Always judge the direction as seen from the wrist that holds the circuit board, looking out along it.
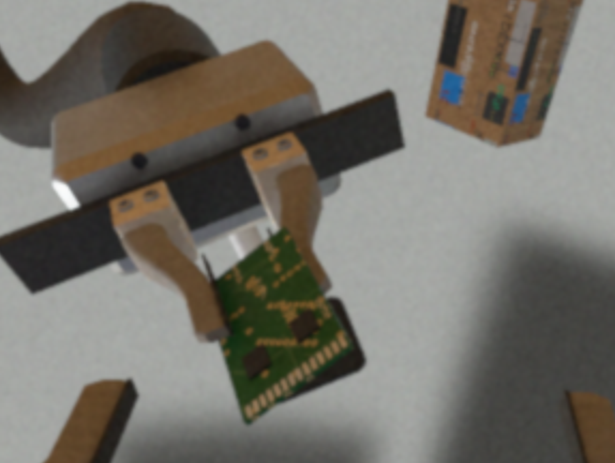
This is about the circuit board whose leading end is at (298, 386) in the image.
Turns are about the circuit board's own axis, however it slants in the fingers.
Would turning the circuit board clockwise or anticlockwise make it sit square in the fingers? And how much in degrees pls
Anticlockwise, 18 deg
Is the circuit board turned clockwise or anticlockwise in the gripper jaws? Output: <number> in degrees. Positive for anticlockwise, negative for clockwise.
-18
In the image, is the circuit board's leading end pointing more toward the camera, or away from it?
Toward
